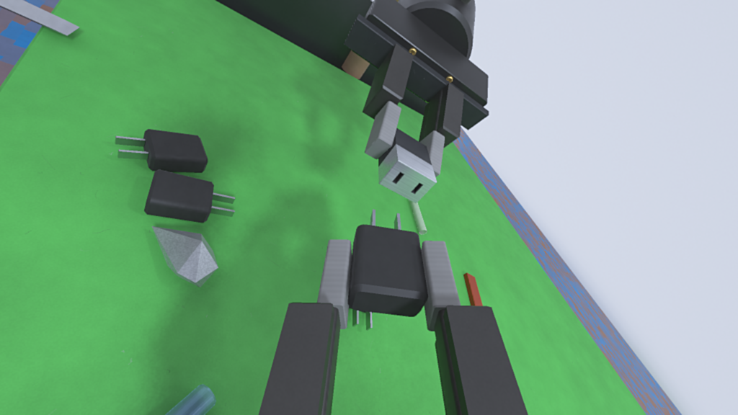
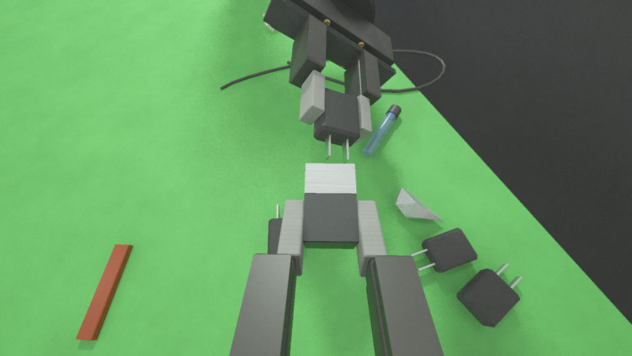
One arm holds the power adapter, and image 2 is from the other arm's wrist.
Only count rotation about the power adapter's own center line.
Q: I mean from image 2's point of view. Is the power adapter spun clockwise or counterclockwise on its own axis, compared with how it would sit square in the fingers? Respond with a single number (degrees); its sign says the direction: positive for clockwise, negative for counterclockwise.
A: -11

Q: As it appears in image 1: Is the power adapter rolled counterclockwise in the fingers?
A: No

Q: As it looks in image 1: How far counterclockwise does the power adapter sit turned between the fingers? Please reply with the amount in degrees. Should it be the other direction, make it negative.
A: -11

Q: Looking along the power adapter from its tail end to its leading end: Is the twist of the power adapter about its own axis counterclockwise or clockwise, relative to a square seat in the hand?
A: Clockwise
